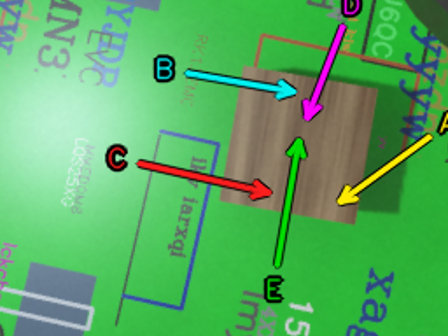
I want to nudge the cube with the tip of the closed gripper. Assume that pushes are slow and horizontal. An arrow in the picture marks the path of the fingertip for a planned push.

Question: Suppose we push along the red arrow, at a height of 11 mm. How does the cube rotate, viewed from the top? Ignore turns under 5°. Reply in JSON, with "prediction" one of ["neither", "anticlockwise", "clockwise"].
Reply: {"prediction": "anticlockwise"}

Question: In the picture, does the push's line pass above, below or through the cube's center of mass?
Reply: Below it

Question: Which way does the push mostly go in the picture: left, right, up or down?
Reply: right
